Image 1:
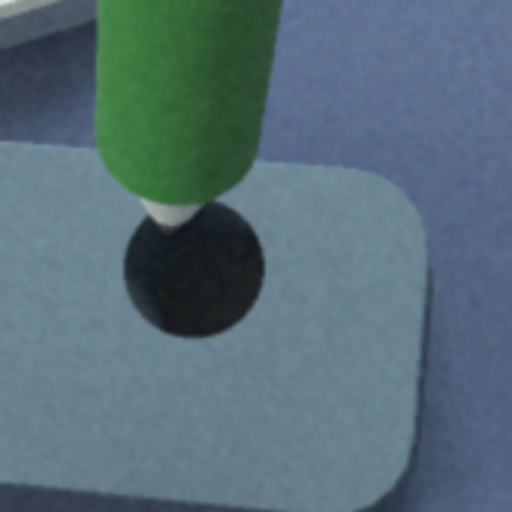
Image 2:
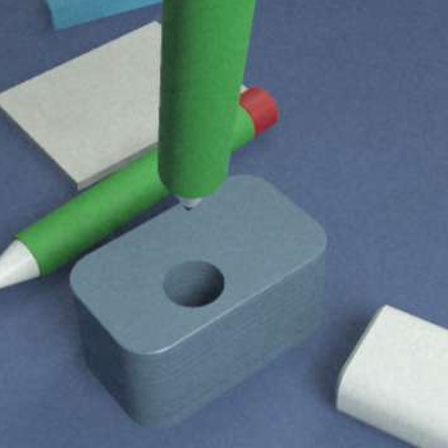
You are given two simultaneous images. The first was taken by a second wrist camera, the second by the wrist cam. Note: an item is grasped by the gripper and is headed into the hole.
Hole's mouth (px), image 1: (193, 267)
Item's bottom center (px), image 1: (168, 226)
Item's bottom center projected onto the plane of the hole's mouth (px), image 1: (199, 260)
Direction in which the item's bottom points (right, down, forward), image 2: [0.00, 0.46, 0.89]
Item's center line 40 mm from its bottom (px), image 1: (184, 56)
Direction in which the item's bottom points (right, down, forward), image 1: [0.00, 0.46, 0.89]
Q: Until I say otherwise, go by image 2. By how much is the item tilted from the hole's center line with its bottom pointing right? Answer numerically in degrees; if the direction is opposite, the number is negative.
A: -4
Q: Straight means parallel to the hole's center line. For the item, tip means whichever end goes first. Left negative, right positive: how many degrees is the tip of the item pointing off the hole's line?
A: -4°
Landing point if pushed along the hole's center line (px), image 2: (193, 286)
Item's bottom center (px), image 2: (188, 207)
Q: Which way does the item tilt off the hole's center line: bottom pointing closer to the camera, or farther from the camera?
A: Farther
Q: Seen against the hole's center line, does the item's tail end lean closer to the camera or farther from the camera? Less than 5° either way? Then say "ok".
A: Closer
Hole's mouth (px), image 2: (193, 283)
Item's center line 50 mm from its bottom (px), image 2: (197, 113)
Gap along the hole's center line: 33.0 mm
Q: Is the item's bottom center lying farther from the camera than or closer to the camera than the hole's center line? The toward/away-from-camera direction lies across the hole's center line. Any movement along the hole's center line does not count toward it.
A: Closer
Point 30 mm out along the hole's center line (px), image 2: (188, 212)
